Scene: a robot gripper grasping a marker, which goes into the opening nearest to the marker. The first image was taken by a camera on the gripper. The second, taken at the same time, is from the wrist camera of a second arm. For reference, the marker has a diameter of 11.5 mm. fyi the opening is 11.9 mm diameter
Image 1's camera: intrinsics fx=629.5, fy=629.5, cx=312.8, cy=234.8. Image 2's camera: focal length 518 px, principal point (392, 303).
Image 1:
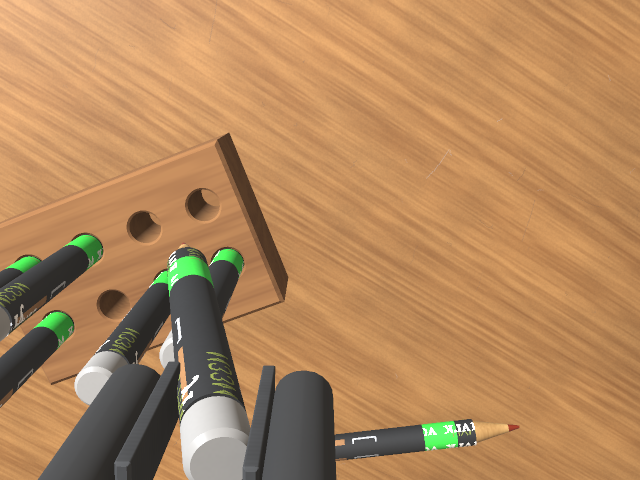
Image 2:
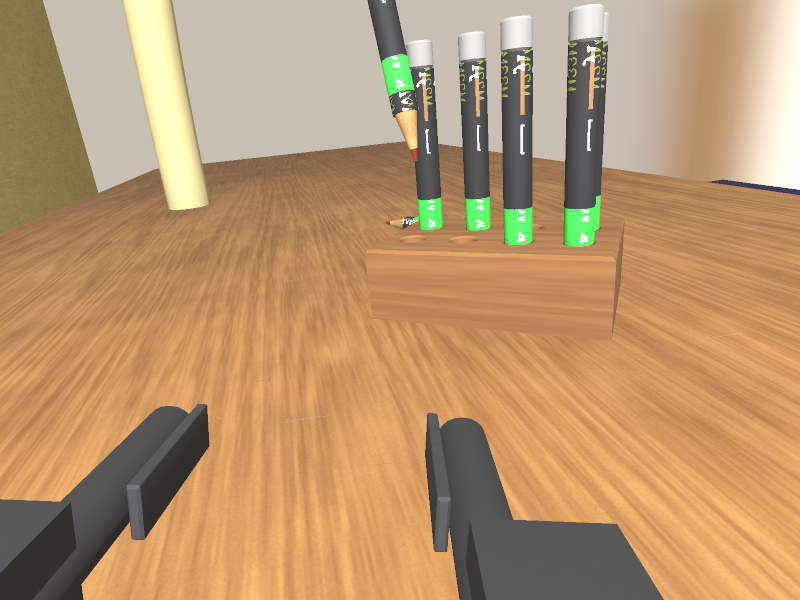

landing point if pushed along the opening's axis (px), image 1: (202, 220)
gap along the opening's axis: 34 mm
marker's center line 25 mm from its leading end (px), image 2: (403, 103)
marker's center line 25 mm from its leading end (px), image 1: (188, 271)
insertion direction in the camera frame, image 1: [0.01, -0.24, 0.97]

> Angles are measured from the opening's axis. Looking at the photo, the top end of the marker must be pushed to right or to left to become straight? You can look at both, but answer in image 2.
right

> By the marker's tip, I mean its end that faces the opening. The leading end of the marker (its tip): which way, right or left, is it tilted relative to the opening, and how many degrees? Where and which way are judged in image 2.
Right, 8°
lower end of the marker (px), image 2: (416, 160)

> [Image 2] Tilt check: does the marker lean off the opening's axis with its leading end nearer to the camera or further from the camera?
nearer

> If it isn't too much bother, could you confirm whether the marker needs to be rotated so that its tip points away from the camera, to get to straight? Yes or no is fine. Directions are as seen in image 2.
Yes
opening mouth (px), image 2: (412, 238)
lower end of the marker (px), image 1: (183, 244)
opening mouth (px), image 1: (203, 205)

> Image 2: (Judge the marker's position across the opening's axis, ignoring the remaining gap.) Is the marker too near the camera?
No
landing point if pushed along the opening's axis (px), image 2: (421, 236)

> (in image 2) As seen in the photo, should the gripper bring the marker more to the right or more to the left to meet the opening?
It should bring it more to the left.

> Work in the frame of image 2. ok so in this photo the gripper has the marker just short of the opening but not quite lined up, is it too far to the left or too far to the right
too far to the right
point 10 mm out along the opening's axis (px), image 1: (198, 211)

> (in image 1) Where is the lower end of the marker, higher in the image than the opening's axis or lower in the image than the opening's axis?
lower
